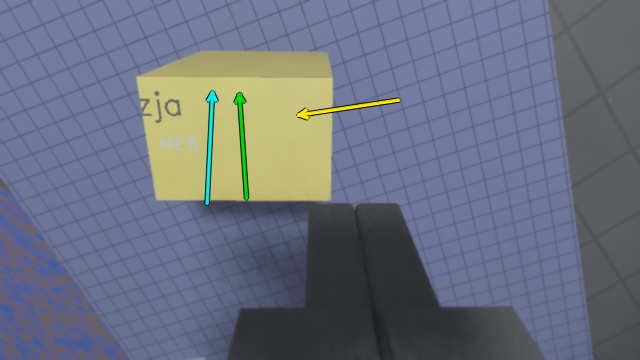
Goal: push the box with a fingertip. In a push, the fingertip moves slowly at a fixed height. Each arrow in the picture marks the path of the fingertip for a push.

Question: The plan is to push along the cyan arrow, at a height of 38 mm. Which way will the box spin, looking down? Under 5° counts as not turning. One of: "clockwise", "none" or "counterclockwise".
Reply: clockwise
